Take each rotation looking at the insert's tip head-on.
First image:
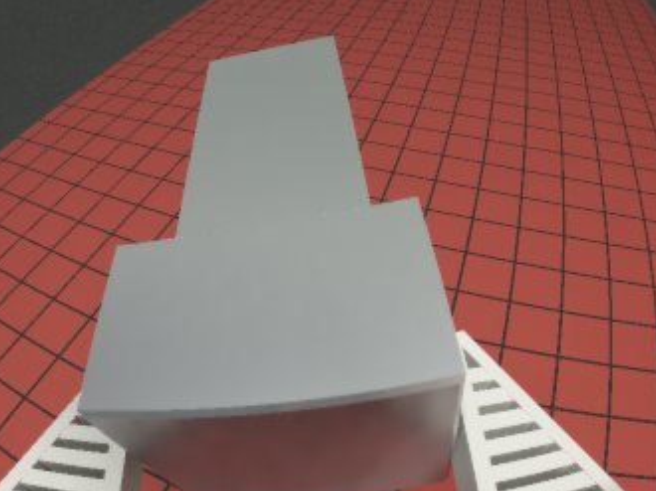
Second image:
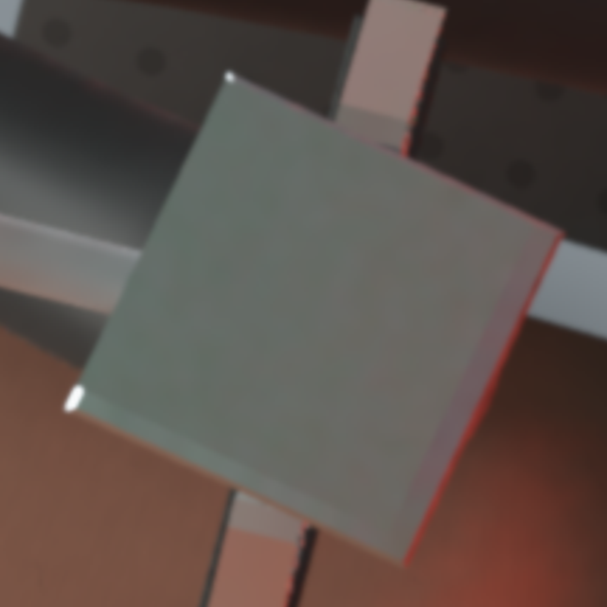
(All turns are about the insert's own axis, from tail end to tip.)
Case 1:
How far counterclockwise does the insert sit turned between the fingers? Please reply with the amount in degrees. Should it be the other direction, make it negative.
-11
